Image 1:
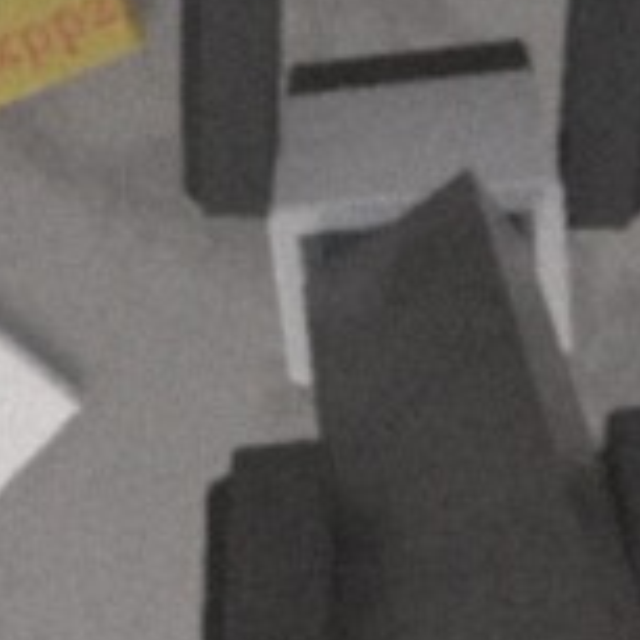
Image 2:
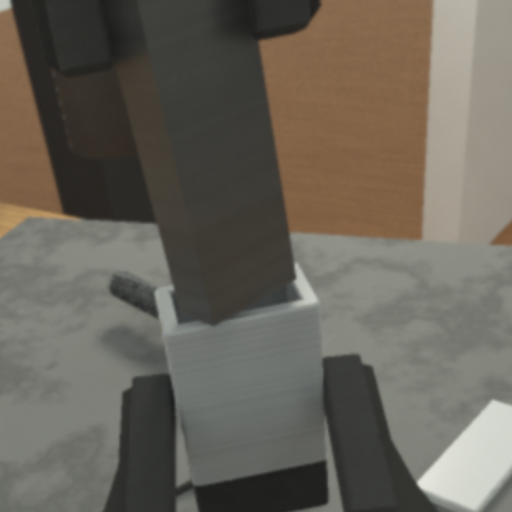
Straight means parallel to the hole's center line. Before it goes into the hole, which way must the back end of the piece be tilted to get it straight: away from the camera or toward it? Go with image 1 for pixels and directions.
The back end must be tilted 4° toward the camera.

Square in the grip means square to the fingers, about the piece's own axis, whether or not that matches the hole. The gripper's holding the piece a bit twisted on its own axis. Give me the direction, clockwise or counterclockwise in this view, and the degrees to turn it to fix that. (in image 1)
Clockwise, 30°

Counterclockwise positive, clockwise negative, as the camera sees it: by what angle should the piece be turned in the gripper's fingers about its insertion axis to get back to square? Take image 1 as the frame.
-30°

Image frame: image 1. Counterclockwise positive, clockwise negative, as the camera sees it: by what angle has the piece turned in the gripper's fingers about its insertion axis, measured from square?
30°

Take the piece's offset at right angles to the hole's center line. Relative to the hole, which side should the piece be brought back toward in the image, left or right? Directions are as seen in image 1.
Right

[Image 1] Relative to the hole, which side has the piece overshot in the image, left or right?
Left

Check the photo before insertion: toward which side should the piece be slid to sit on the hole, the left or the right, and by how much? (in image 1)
The right, 0.6 mm

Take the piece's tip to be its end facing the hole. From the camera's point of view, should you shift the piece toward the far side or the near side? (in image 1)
The far side

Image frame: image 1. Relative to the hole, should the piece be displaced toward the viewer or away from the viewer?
Away from the viewer

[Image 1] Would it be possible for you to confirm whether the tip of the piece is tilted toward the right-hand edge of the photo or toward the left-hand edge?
It is tilted toward the left-hand edge.

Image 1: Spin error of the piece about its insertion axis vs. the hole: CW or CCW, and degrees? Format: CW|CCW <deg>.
CCW 30
